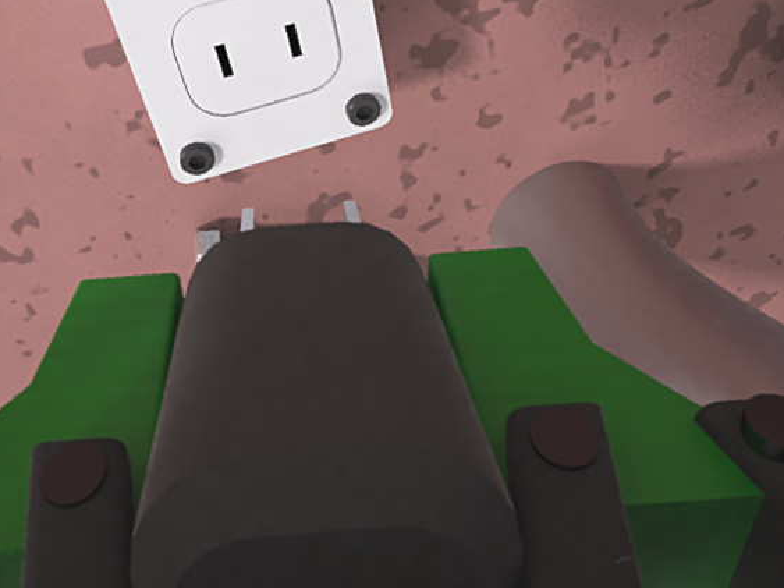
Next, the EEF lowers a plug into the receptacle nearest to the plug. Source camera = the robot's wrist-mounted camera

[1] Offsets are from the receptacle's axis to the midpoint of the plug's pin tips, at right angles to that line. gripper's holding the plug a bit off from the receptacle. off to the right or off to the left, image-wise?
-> to the left
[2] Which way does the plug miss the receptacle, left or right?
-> left
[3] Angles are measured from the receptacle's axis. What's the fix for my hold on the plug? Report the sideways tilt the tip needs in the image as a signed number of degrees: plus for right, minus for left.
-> -5°
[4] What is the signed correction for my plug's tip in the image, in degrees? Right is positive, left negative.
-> -5°
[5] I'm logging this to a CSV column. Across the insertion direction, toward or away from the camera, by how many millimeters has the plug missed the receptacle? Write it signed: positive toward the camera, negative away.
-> -1
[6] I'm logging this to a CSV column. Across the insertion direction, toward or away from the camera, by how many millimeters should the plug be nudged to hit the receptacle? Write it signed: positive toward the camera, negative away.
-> 1
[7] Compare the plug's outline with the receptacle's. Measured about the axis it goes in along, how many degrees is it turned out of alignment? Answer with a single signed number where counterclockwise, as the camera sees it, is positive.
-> -10 degrees
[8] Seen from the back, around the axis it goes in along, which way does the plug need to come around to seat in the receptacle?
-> Counterclockwise
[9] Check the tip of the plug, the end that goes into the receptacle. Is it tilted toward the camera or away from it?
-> Away from it
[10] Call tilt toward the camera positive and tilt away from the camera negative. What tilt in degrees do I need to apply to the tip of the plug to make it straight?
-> +18°
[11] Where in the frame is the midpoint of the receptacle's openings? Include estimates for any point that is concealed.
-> (258, 50)
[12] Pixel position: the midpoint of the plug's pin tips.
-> (300, 226)
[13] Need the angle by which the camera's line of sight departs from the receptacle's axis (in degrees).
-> 29
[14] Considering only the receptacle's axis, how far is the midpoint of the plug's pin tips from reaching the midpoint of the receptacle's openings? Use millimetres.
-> 45 mm
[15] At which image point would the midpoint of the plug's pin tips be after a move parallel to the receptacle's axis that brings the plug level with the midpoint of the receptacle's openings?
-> (250, 60)
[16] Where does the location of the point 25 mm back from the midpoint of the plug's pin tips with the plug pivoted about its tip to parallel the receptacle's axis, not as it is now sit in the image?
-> (349, 388)
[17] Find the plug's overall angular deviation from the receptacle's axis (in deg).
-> 18
